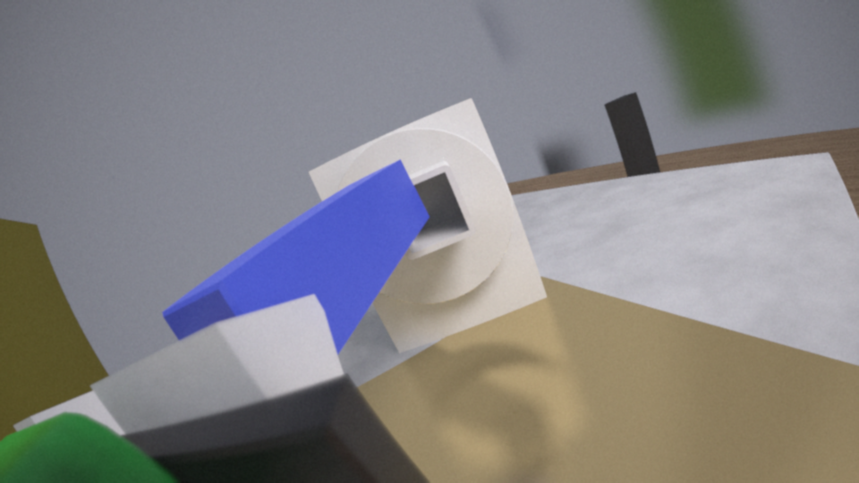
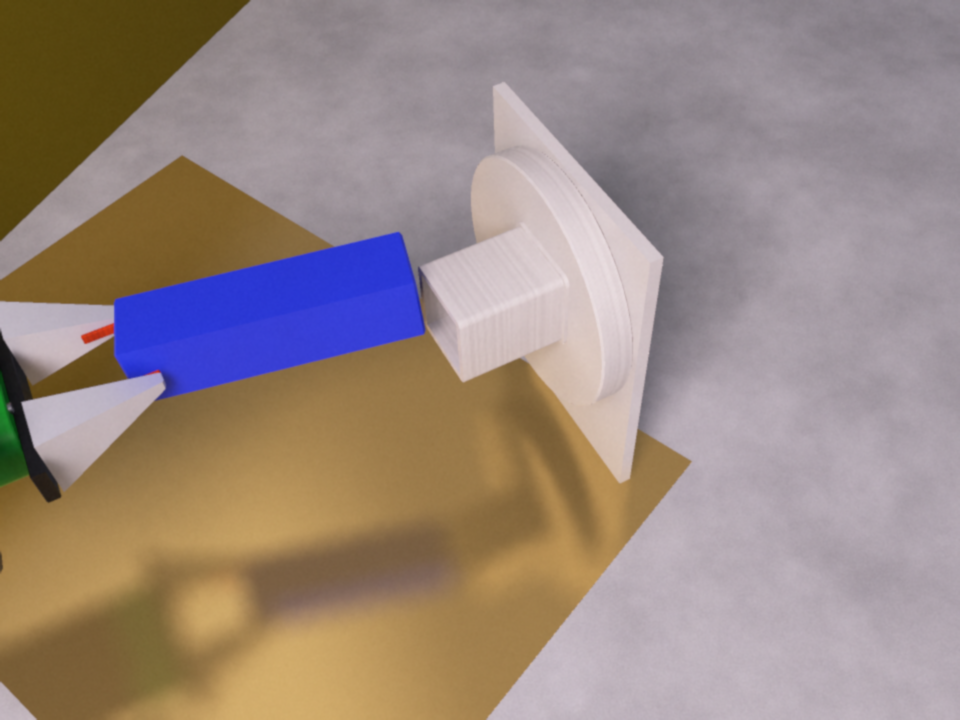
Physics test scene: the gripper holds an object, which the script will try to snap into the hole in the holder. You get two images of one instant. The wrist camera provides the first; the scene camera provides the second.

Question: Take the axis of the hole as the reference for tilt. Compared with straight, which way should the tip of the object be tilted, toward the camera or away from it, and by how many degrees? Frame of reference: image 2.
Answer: Away from the camera, 11.3°
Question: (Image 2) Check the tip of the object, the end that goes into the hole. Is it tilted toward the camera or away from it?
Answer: Toward the camera
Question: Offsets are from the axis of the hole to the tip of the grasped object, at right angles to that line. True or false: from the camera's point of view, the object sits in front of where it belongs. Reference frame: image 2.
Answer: True
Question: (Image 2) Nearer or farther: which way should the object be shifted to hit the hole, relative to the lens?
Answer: Farther
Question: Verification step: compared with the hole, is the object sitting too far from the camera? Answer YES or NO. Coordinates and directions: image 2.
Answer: NO
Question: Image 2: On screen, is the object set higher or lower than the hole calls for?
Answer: higher
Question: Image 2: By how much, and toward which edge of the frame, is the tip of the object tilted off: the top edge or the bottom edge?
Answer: 8.5° toward the bottom edge
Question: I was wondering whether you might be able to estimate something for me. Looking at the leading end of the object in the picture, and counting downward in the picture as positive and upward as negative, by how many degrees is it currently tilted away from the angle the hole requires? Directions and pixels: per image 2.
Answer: +8.5°
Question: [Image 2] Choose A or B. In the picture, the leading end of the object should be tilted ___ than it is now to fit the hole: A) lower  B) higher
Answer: B
